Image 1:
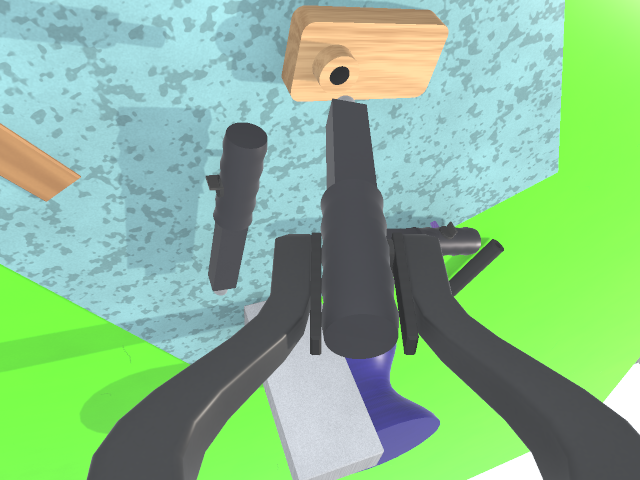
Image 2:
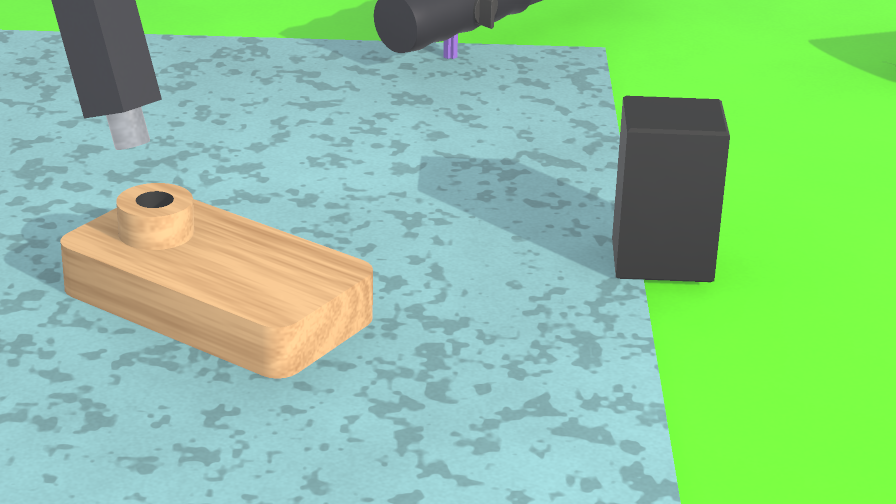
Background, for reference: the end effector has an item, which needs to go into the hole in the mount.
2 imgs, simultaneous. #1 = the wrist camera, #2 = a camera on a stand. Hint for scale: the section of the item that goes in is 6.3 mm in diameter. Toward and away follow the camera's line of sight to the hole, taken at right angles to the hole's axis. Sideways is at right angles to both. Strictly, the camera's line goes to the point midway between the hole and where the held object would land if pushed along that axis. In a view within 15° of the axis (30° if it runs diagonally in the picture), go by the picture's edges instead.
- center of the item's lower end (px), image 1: (345, 104)
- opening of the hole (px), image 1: (339, 75)
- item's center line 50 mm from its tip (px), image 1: (352, 209)
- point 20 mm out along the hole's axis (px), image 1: (364, 114)
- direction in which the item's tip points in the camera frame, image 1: [0.00, -0.68, 0.73]
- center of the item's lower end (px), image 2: (133, 145)
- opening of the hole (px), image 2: (154, 199)
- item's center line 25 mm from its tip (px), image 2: (95, 6)
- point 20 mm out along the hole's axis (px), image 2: (149, 97)
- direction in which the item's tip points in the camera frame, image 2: [0.23, 0.95, 0.20]
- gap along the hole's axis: 11.2 mm
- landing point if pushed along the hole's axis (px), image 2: (136, 202)
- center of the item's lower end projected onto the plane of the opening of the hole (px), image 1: (332, 83)

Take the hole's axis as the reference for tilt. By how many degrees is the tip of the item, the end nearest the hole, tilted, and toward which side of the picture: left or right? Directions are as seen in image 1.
13° to the right

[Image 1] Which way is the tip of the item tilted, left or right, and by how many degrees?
Right, 13 degrees

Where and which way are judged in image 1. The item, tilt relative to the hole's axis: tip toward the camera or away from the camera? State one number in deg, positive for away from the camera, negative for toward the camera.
18

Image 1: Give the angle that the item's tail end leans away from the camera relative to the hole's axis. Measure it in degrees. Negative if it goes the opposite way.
-18

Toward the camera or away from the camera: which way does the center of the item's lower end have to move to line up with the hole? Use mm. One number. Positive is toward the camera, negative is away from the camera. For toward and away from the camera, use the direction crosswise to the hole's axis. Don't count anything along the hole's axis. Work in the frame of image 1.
0.8

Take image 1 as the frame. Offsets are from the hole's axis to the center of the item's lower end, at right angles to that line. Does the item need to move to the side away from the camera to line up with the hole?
No
